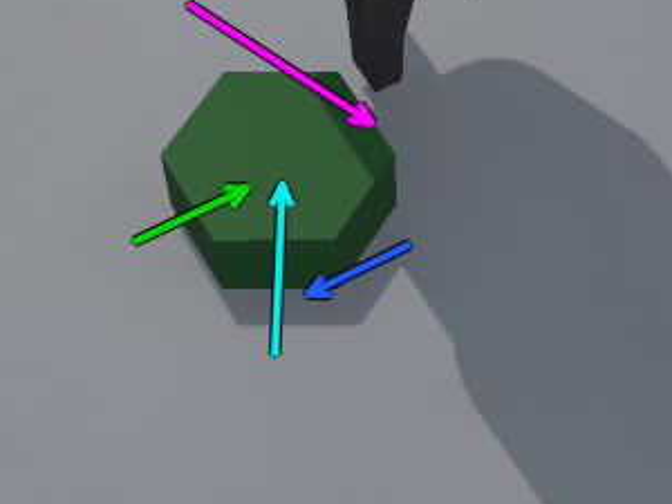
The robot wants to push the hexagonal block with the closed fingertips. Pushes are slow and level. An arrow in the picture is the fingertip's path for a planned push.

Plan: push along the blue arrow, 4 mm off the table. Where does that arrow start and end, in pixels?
From (407, 245) to (308, 294)

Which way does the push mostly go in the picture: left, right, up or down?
left

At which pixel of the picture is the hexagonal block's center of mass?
(280, 179)

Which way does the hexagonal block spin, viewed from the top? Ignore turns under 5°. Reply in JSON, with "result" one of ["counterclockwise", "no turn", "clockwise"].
{"result": "clockwise"}
